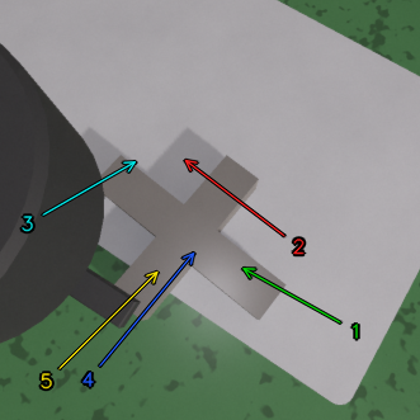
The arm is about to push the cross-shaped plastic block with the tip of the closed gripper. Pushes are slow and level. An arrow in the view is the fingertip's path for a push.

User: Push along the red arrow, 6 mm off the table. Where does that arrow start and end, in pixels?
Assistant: From [284, 235] to [185, 160]

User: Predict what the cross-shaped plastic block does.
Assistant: It slides, and turns counterclockwise by about 45° (seen from above).
